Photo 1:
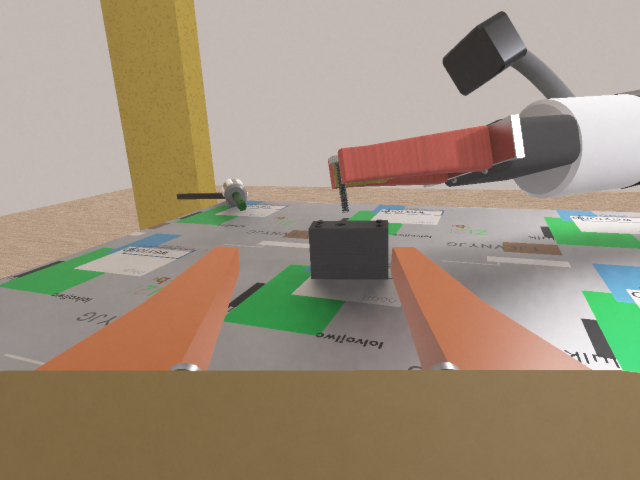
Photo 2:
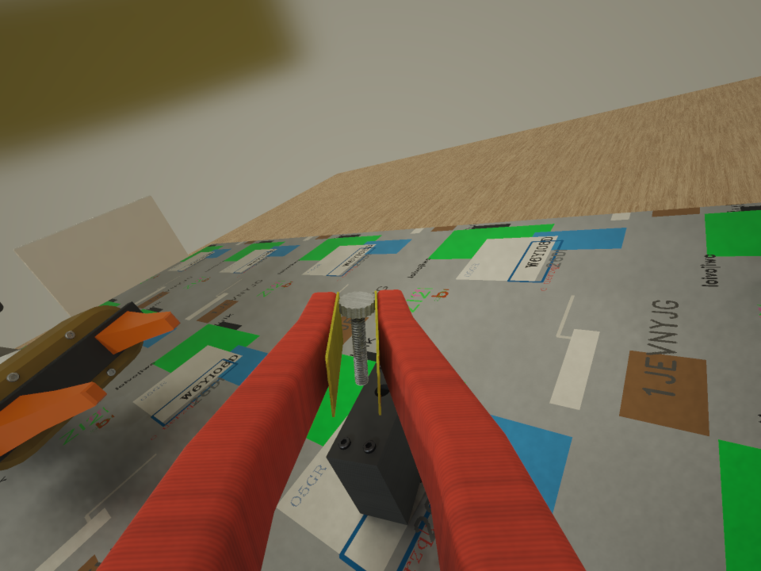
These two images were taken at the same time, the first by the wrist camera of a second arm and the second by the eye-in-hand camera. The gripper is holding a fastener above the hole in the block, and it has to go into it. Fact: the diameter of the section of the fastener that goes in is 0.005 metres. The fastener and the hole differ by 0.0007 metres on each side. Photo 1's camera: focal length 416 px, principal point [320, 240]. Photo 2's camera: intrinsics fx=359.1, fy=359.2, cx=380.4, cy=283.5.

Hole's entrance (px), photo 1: [340, 224]
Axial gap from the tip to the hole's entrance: 8.6 mm
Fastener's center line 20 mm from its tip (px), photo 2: [358, 336]
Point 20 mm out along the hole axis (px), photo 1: [339, 192]
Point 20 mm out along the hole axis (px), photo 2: [364, 350]
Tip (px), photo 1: [345, 212]
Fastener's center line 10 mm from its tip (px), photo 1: [343, 196]
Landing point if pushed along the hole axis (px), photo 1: [346, 226]
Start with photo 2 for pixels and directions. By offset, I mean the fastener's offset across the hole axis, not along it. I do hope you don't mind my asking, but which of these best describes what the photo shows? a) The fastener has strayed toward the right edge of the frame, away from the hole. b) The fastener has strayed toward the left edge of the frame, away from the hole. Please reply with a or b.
b
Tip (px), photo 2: [361, 381]
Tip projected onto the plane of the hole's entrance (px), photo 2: [369, 398]
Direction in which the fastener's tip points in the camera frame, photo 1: [0.14, 0.99, 0.00]
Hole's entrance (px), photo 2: [382, 390]
